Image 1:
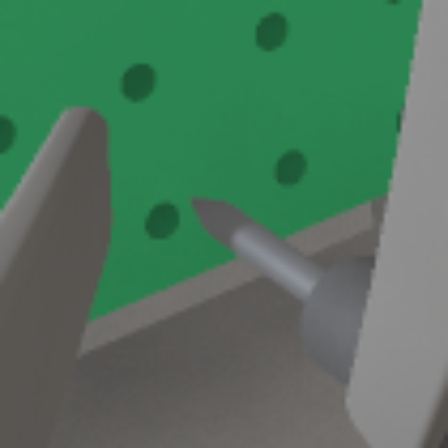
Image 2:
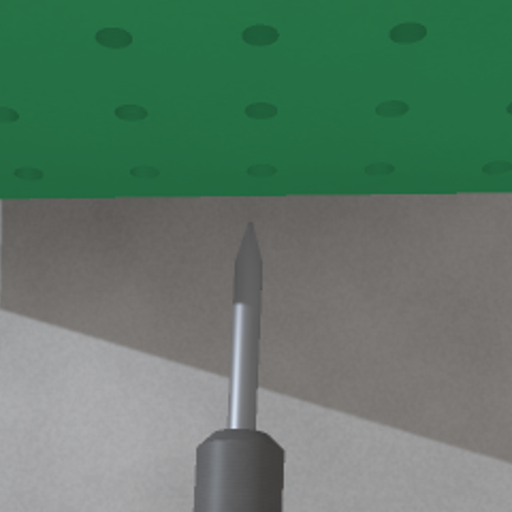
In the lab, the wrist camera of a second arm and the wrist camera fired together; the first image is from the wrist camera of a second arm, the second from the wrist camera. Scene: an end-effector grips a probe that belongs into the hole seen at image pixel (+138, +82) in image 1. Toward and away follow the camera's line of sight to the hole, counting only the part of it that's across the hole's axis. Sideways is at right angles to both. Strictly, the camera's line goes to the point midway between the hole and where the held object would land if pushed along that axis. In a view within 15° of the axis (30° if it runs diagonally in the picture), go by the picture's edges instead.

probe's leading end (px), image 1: (192, 199)
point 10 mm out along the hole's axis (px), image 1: (187, 111)
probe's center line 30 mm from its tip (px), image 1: (345, 307)
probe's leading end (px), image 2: (250, 222)
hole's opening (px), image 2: (261, 111)
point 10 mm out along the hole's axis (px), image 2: (261, 185)
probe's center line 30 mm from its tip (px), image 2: (241, 438)
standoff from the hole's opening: 11 mm
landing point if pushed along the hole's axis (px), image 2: (250, 146)
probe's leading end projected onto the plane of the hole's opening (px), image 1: (140, 166)

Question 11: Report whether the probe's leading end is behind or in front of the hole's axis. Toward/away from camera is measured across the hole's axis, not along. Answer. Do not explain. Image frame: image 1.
behind

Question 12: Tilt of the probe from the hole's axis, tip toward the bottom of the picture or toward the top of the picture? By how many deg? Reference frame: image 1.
up, 1.3 deg

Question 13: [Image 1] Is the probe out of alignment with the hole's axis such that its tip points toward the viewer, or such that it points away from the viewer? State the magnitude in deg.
away, 2.3 deg

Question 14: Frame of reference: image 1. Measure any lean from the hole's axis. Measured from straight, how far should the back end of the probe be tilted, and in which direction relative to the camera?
2.3°, away from the camera

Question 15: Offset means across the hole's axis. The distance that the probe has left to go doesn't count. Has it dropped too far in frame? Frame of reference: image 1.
Yes

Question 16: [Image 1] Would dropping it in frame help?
No

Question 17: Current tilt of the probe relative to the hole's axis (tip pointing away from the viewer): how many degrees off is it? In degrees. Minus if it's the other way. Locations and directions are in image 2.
0.8
